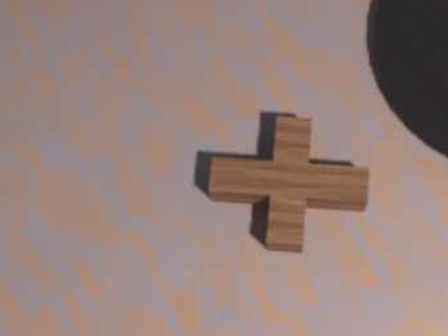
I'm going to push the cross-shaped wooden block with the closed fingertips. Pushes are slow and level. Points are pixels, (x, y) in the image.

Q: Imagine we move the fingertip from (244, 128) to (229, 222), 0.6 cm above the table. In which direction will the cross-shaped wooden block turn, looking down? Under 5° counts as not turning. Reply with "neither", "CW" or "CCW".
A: CCW
